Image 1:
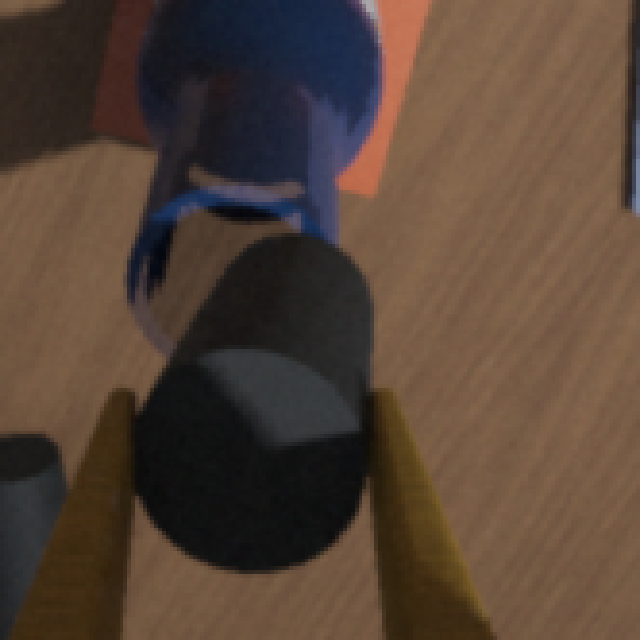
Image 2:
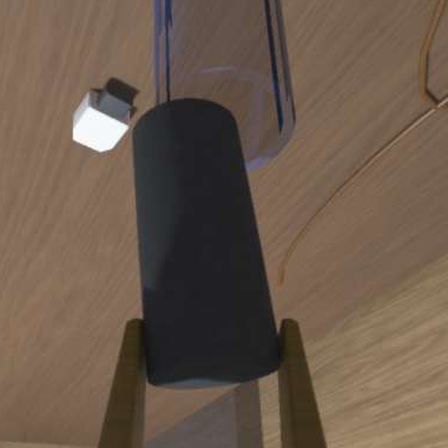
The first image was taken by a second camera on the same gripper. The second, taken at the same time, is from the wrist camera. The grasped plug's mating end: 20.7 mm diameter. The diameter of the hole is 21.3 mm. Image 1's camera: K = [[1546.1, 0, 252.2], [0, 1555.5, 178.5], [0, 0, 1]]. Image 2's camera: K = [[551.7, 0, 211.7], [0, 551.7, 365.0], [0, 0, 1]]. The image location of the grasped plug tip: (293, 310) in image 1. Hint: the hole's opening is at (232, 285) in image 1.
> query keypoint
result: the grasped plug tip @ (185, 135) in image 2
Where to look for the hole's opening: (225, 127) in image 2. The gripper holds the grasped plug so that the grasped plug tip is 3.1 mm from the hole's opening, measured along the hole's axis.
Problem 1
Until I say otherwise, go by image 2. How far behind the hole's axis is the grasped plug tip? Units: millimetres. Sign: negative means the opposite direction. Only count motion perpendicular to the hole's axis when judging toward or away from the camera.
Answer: -1.8

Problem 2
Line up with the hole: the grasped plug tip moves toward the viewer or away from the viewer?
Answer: Away

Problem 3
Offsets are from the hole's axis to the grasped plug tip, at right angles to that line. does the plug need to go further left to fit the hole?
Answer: no

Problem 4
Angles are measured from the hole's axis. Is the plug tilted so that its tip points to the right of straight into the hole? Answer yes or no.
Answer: no

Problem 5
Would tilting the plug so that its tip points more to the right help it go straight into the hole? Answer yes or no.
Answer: yes

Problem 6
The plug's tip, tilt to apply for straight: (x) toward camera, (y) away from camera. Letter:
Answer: y

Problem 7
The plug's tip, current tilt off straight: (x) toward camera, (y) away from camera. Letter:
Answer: x
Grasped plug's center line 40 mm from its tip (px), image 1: (252, 445)
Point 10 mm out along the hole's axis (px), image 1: (228, 323)
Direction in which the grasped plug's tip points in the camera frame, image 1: [0.12, -0.23, 0.96]
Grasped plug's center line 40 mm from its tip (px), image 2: (212, 349)
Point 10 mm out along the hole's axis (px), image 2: (228, 171)
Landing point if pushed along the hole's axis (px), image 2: (184, 122)
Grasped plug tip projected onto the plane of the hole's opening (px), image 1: (294, 299)

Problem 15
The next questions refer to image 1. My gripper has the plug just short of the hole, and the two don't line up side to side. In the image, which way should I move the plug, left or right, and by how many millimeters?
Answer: Left, 7.5 mm

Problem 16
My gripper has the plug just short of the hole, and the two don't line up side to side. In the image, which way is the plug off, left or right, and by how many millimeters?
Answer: Right, 7.5 mm

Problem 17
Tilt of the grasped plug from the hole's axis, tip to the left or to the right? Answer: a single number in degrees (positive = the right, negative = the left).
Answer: +5.1

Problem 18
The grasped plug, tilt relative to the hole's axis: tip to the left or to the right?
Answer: Right
